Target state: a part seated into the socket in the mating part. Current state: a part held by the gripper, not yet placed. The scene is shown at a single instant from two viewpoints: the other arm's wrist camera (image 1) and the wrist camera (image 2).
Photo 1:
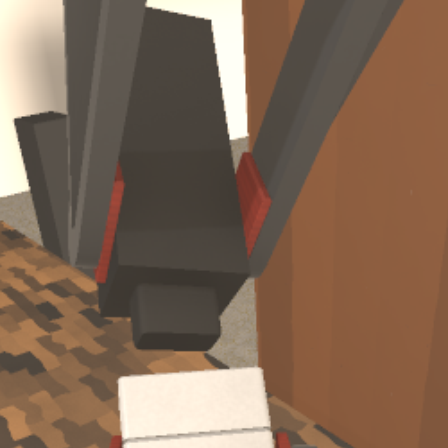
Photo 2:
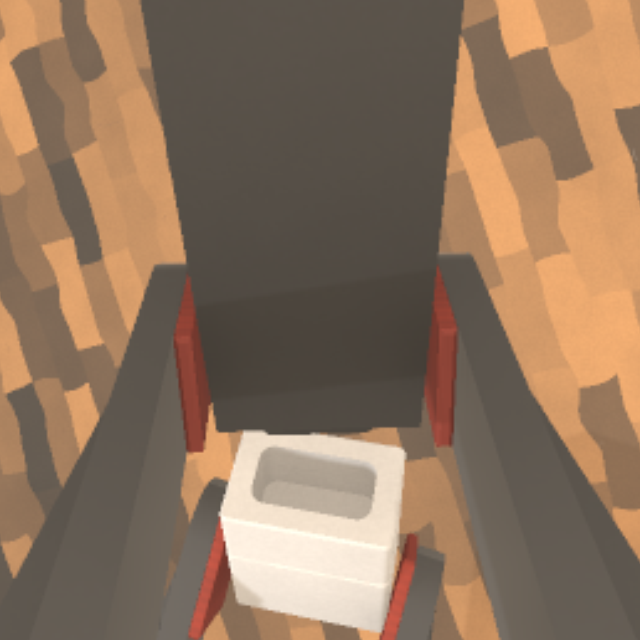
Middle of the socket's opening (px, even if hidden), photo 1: (187, 388)
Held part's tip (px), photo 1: (177, 342)
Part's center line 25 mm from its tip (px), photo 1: (165, 234)
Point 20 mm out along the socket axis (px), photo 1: (175, 293)
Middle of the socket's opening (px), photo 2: (314, 481)
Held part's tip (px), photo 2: (317, 410)
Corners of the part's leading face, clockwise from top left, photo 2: (263, 389), (370, 386), (374, 432), (262, 435)
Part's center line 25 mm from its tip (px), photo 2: (313, 295)
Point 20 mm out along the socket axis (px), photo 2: (310, 404)
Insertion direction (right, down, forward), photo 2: [0.06, 0.72, 0.69]
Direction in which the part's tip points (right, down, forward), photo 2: [0.06, 0.72, 0.69]
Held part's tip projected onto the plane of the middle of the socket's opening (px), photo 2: (319, 454)
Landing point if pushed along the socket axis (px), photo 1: (184, 397)
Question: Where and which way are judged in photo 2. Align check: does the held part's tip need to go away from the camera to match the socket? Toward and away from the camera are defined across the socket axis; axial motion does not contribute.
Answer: No
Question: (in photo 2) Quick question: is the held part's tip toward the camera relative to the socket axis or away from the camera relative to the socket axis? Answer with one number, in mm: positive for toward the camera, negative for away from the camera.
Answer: -5
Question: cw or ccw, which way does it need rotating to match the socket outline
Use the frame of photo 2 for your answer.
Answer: cw
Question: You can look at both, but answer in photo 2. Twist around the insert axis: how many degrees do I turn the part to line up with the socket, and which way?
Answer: 12.6°, clockwise
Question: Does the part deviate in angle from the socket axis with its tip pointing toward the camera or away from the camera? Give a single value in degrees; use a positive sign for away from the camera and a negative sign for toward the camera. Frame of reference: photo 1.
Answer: 0.0
